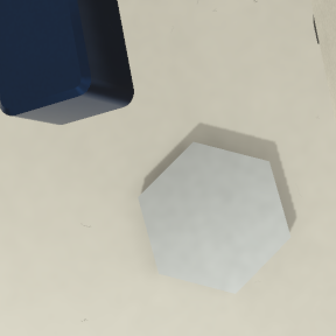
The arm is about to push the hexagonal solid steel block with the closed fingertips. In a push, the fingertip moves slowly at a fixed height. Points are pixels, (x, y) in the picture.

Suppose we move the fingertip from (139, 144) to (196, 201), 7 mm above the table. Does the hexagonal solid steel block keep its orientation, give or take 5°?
Yes.
